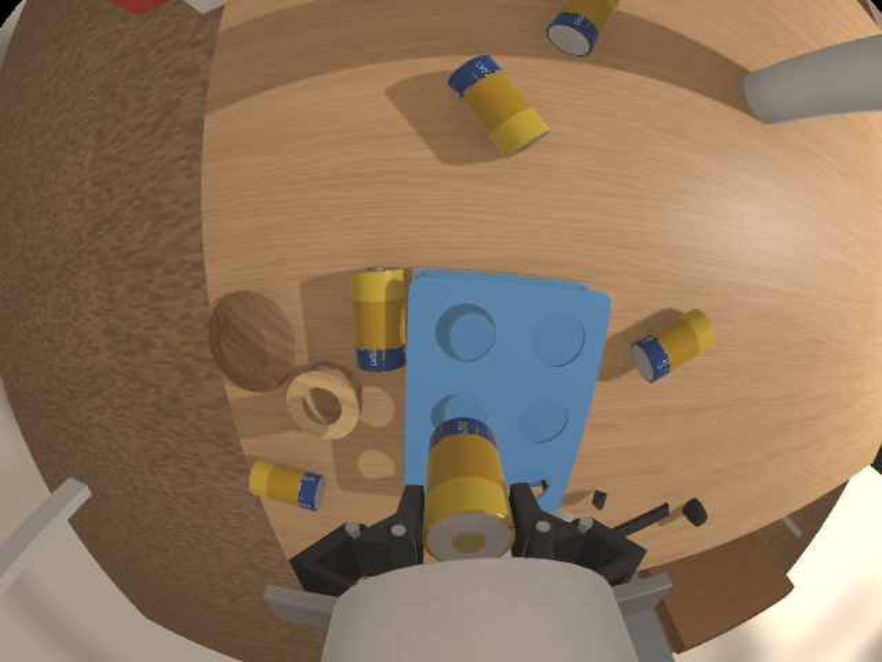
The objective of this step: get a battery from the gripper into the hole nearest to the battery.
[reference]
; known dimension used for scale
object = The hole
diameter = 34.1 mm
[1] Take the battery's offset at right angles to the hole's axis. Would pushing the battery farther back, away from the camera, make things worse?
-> No
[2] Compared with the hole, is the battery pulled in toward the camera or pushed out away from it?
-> Pulled in
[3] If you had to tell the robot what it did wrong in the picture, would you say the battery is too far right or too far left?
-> I'd say it's too far right.
